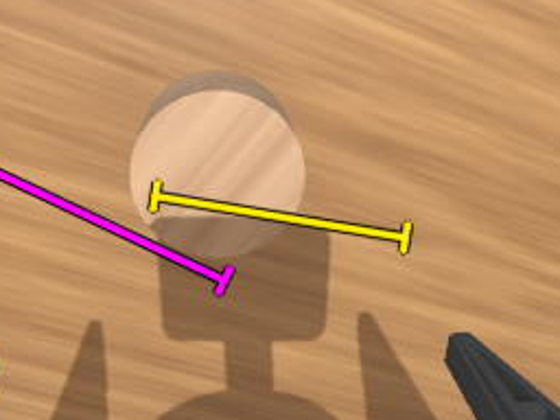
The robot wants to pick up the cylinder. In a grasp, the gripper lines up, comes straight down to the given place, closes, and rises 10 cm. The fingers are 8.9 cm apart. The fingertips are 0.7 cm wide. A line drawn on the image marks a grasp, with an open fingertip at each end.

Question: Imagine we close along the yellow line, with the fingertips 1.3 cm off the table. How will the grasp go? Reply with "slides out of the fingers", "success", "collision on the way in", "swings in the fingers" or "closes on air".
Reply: collision on the way in
